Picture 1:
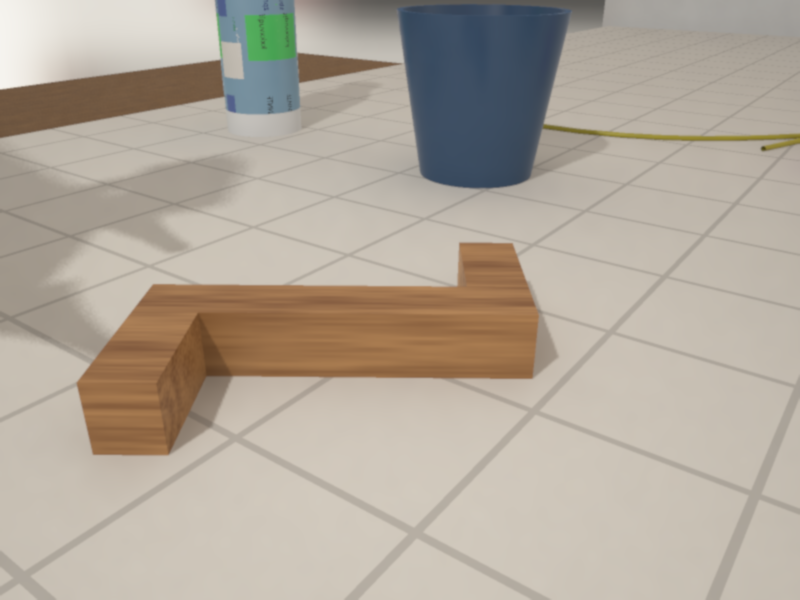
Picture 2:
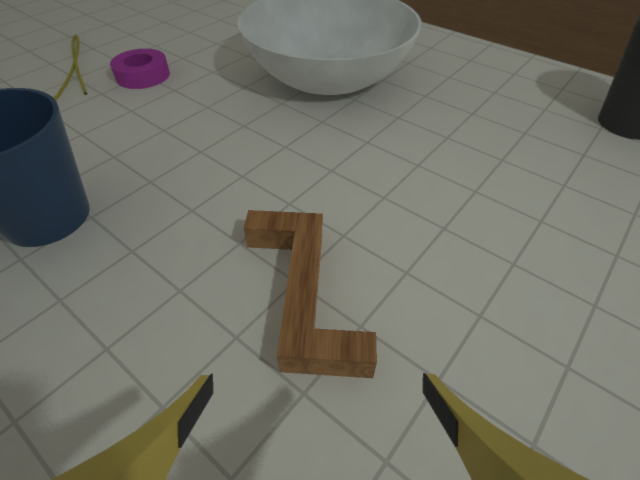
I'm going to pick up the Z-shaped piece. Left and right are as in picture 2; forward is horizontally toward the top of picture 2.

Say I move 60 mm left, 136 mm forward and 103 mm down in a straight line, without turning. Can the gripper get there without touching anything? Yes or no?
No
